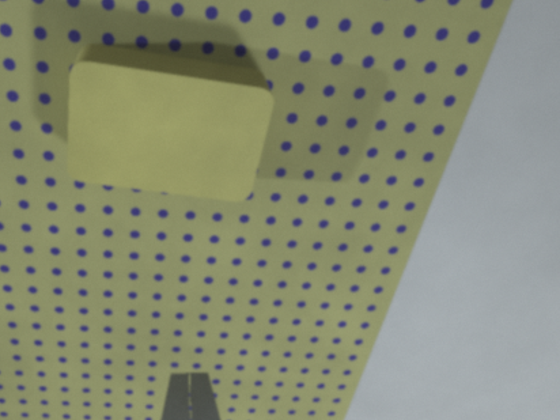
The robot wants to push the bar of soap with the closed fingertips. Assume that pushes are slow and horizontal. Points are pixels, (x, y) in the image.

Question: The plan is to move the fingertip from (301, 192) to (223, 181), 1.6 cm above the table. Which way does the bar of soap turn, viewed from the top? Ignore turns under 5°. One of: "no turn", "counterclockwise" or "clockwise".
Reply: clockwise

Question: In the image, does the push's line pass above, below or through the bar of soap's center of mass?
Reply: Below it

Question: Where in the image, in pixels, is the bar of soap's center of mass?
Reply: (167, 125)

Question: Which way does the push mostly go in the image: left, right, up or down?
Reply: left
